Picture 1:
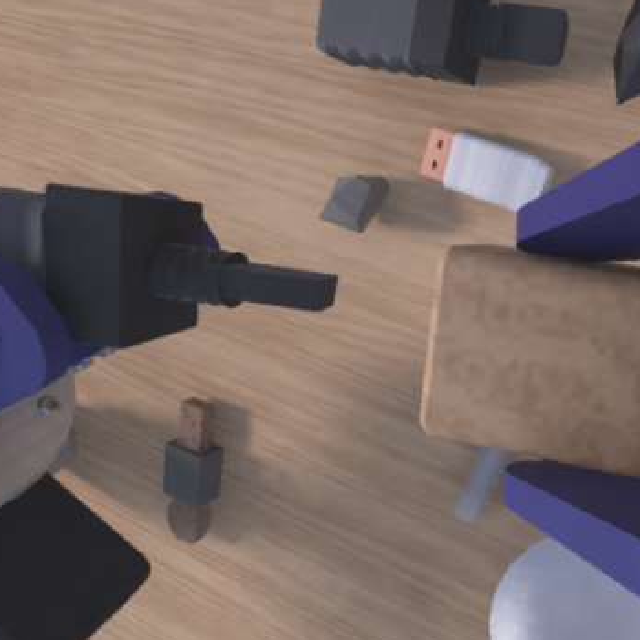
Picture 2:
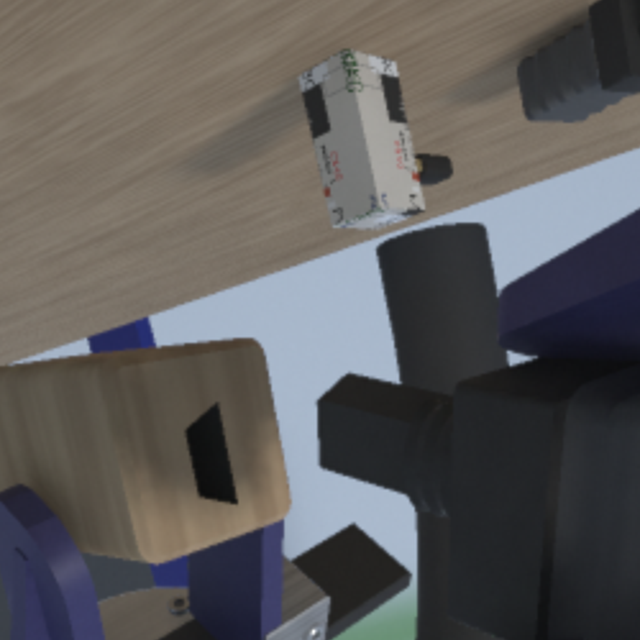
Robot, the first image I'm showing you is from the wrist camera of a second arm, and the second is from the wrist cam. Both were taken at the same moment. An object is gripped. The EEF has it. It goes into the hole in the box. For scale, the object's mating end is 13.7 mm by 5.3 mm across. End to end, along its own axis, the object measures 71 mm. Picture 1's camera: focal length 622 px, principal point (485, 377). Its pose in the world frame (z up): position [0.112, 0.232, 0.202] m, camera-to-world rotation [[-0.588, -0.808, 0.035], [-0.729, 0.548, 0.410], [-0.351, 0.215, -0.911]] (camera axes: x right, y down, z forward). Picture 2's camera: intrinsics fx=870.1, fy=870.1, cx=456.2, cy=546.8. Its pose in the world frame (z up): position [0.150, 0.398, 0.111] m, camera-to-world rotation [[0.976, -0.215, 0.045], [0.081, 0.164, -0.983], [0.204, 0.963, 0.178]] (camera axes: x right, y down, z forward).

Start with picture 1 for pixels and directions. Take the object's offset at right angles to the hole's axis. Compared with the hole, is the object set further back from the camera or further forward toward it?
Further back
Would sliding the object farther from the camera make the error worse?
Yes
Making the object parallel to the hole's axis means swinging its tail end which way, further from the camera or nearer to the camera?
further
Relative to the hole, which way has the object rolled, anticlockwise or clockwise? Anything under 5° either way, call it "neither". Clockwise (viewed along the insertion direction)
neither
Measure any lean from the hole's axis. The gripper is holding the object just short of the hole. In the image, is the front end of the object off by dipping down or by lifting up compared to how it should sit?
up
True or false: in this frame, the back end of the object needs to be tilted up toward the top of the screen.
True
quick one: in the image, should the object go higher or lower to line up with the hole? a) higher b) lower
b
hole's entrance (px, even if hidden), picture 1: (449, 335)
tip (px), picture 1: (328, 293)
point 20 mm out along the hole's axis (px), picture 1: (332, 314)
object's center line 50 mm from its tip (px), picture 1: (30, 249)
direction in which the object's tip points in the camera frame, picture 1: [0.99, 0.14, 0.02]
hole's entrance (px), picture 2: (210, 458)
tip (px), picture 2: (332, 429)
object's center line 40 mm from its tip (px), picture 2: (616, 507)
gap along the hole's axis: 22.8 mm
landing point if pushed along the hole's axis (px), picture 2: (220, 429)
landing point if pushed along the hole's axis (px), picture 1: (458, 316)
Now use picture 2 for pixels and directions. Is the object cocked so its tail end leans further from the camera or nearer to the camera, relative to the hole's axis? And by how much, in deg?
further, 3.1°
